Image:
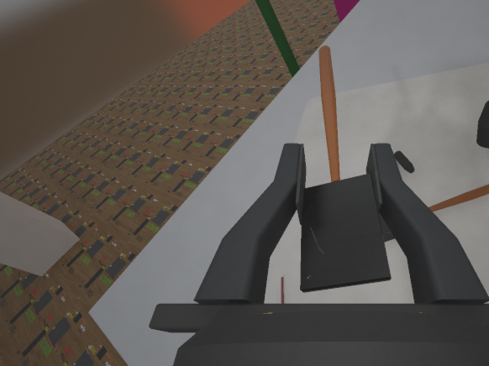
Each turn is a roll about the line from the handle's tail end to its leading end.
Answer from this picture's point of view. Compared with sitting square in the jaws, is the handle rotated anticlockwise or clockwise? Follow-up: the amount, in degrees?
Anticlockwise, 19°

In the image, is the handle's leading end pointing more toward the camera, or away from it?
Away
